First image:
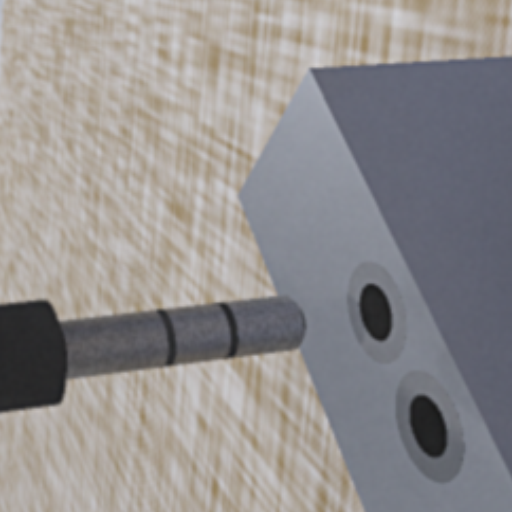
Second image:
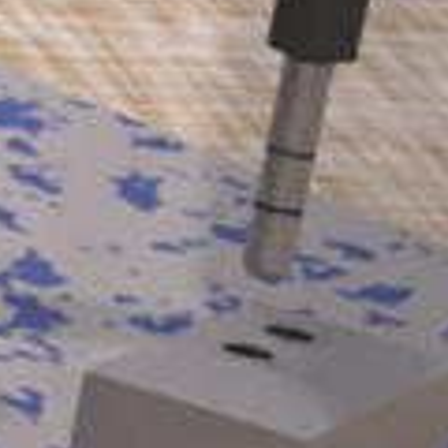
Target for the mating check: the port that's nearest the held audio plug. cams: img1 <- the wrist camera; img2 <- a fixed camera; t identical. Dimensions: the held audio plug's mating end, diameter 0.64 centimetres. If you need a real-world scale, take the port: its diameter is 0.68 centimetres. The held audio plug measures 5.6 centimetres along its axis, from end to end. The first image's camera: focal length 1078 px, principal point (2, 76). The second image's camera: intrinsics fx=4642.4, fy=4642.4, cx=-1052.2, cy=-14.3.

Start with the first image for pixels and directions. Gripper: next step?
It's lined up and straight, so push it straight in.
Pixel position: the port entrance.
(375, 312)
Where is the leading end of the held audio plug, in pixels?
(296, 321)
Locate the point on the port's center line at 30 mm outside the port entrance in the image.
(139, 341)
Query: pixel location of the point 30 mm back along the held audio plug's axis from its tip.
(50, 351)
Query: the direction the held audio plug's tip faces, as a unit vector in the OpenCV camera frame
[0.97, -0.05, 0.25]
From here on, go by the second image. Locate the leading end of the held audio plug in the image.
(264, 275)
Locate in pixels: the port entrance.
(248, 351)
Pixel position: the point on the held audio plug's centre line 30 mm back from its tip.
(311, 52)
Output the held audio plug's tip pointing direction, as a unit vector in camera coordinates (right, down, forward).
[-0.14, 0.96, 0.23]
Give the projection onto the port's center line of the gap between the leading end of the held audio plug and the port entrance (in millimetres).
10.5 mm
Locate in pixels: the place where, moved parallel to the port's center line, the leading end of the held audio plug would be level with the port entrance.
(247, 351)
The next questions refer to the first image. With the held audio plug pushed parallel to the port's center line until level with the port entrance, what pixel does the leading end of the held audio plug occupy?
(375, 311)
